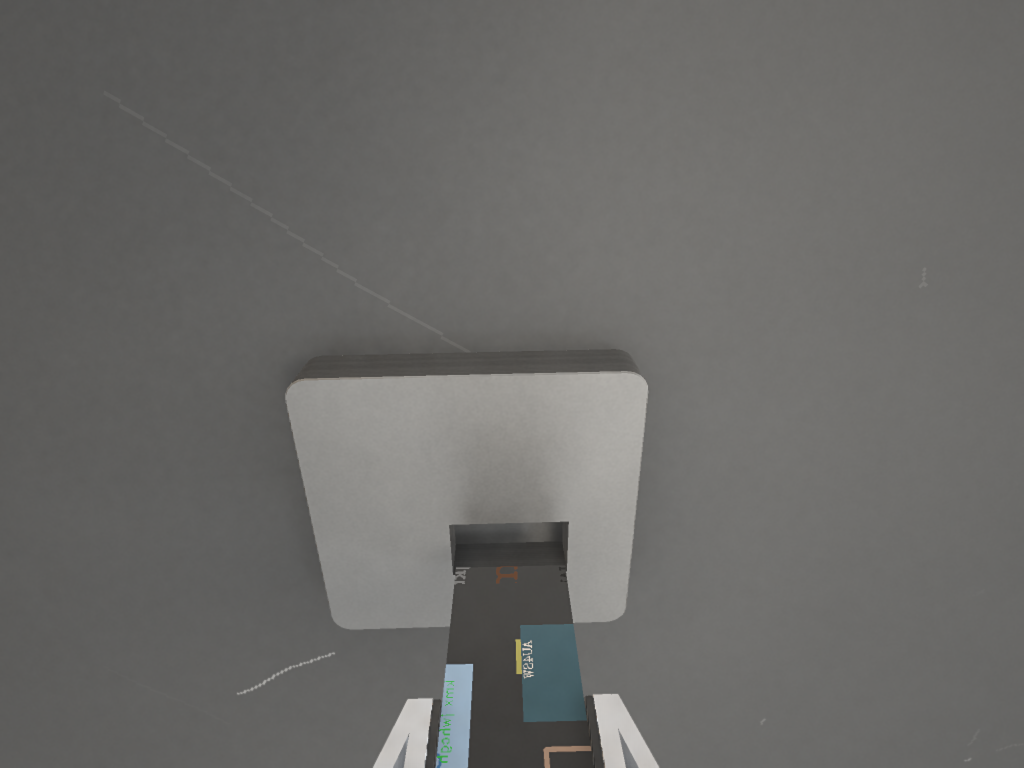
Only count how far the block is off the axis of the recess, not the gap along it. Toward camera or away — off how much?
1 mm away from the camera.
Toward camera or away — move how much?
1 mm toward the camera.
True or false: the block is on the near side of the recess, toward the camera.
False
